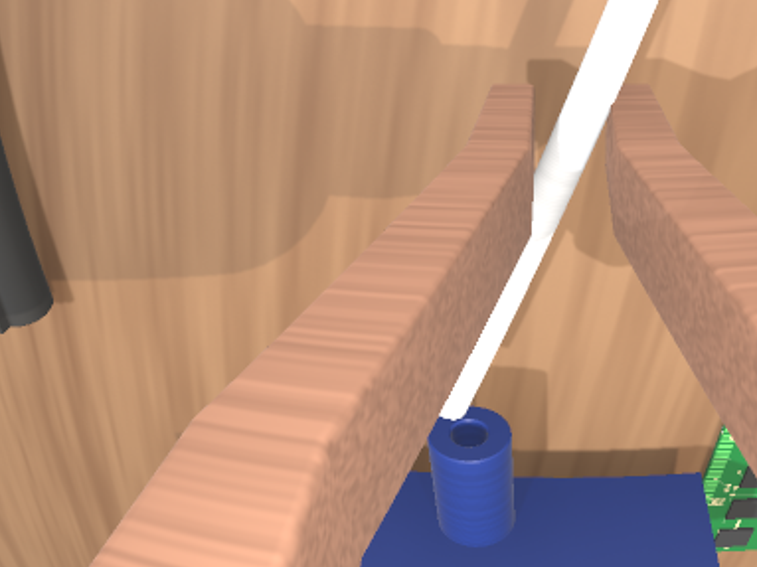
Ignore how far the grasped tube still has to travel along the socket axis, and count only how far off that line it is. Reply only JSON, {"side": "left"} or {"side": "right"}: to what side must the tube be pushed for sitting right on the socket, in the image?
{"side": "right"}
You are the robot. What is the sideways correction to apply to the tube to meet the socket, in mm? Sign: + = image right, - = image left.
+3.5 mm
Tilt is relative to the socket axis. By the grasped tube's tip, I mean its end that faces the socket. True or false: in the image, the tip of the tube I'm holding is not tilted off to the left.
False
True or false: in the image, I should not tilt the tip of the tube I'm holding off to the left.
True
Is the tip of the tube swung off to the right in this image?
No.
